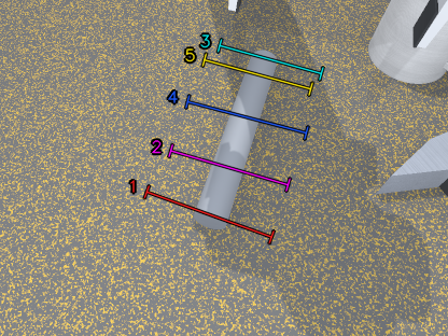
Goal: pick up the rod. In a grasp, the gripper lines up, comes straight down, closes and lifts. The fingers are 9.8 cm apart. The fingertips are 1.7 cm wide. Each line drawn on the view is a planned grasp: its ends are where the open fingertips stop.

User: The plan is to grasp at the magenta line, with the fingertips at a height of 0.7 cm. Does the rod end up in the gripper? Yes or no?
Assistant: Yes
